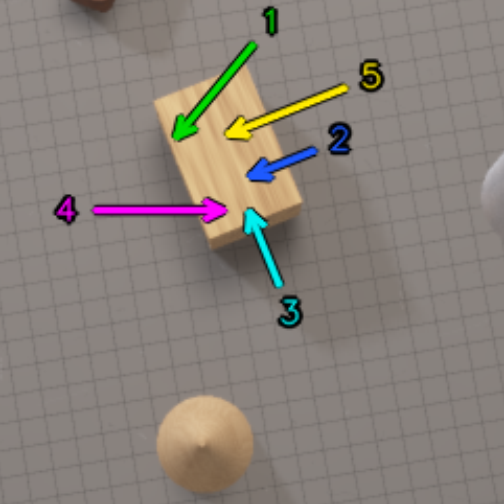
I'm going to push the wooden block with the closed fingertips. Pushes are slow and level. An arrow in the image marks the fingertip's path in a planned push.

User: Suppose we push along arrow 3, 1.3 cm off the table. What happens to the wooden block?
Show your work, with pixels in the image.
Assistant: The push goes from [279, 284] to [249, 212].
In the image, it goes mostly up.
The center of mass is at [228, 159].
The push's line passes through the center of mass.
Pushing up, through the center of mass, slides it with almost no turn.
Answer: It slides along with almost no turn.
